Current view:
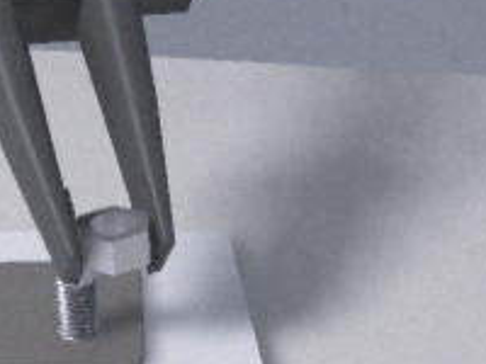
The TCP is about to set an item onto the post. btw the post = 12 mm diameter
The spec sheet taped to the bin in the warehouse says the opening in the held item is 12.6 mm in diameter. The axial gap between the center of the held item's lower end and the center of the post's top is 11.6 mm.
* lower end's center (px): (115, 256)
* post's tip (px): (76, 276)
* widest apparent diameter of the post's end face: 39 px
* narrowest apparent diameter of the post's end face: 17 px
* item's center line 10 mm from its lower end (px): (112, 223)
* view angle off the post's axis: 64.5°
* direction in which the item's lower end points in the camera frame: [0.04, 0.79, 0.61]
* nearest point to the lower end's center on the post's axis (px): (75, 239)
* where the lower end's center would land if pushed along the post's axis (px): (115, 293)
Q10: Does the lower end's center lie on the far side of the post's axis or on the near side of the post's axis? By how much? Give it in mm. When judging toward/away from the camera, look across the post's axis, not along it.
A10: 12 mm to the near side
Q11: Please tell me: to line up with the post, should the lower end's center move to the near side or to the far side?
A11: far side
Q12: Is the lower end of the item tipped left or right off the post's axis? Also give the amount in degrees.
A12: 3.4° right
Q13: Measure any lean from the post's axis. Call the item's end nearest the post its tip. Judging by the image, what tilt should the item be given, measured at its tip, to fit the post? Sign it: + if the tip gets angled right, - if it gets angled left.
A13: -3.4°
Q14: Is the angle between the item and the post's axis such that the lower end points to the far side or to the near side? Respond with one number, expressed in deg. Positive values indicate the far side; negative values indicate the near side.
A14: 4.7
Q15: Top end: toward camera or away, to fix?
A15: away
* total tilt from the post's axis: 5.8°
